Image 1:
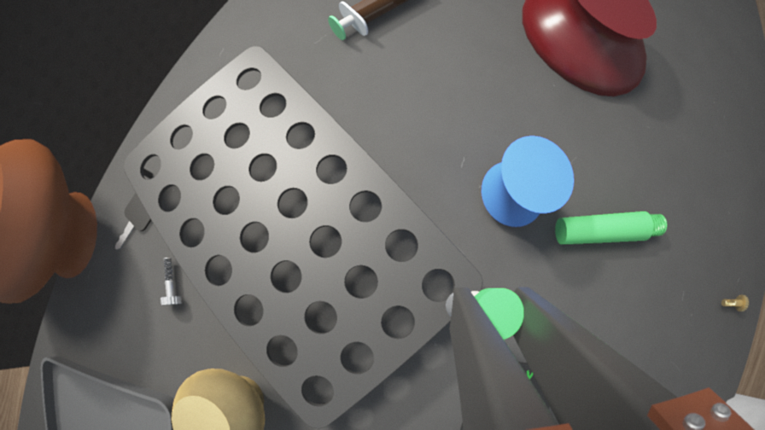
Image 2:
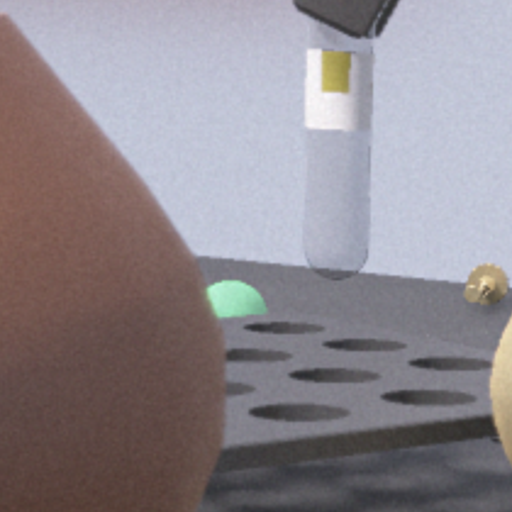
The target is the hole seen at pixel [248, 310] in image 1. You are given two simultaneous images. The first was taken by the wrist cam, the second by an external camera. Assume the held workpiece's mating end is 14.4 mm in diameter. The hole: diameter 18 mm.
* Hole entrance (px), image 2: (299, 412)
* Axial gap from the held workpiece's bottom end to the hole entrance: 10.2 mm
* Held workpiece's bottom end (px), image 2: (335, 279)
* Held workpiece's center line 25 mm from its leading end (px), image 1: (469, 307)
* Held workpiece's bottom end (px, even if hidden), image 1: (457, 304)
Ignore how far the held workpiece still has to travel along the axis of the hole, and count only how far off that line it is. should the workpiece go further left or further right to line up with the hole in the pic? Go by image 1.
further left
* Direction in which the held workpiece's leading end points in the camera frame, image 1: [0.00, 0.18, 0.98]
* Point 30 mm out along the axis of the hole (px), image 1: (226, 312)
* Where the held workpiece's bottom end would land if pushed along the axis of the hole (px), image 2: (335, 324)
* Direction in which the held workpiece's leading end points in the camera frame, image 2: [-0.05, 0.98, 0.19]
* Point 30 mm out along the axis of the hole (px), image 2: (300, 241)
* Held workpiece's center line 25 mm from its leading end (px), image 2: (338, 166)
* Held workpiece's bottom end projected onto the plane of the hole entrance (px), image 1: (453, 304)
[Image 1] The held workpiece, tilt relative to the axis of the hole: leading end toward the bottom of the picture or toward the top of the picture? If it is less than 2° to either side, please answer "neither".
neither
